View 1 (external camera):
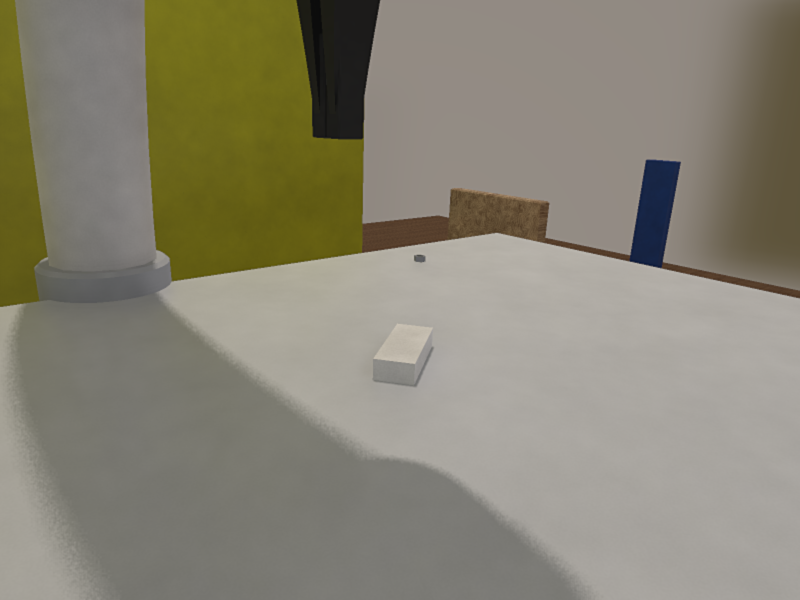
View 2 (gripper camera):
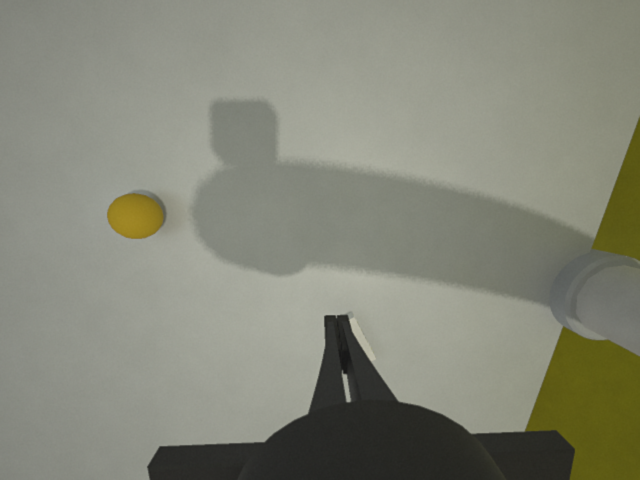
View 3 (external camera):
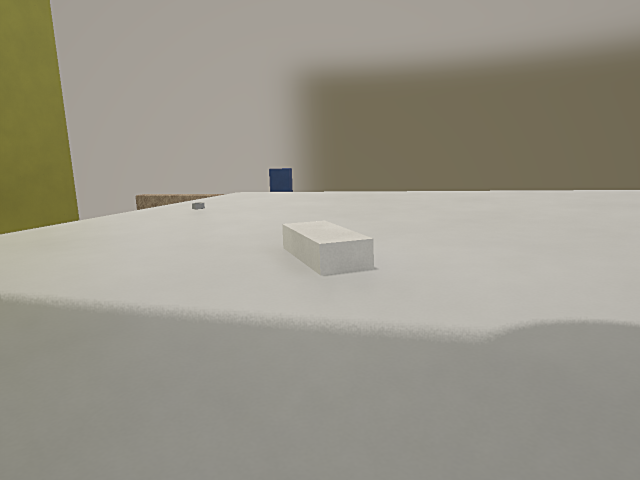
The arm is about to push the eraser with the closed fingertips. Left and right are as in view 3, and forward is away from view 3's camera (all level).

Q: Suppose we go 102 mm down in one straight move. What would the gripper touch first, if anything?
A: Nothing
